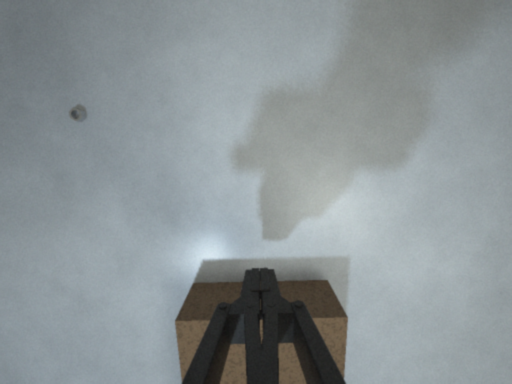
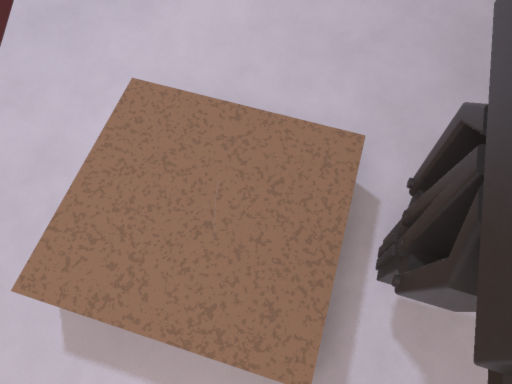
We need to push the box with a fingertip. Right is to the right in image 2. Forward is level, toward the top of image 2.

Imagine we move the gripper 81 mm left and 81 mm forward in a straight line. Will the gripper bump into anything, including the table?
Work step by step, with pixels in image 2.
Path of the gripper's tip: (400, 264) to (235, 124)
Height above the table: 44 mm to 44 mm
After 21 mm, a finger hits the box at (347, 217).
Answer: Yes.
